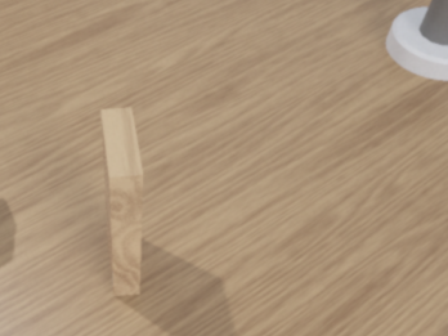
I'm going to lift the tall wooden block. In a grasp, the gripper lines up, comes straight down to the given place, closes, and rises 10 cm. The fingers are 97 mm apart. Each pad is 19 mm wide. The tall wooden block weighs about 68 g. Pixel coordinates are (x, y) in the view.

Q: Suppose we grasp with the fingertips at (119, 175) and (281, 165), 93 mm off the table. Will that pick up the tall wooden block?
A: No
